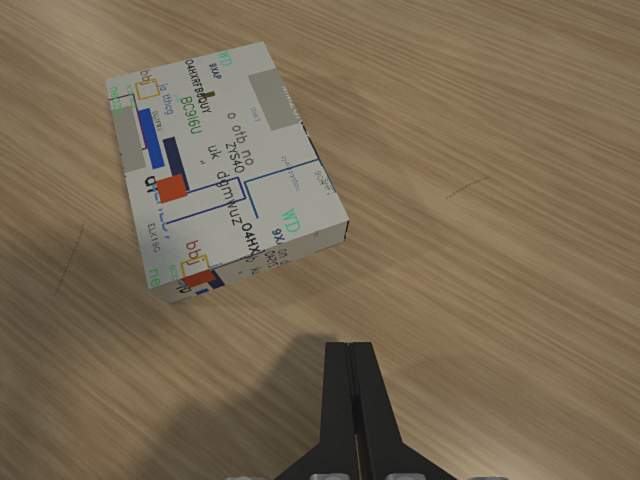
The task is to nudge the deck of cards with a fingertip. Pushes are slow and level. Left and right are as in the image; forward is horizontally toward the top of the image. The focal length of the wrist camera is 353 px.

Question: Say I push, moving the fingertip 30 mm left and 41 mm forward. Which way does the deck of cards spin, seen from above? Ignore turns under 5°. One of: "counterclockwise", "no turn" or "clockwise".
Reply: no turn

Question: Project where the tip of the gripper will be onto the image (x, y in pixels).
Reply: [250, 227]

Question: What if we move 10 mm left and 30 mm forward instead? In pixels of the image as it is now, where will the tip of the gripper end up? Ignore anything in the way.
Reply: [311, 260]
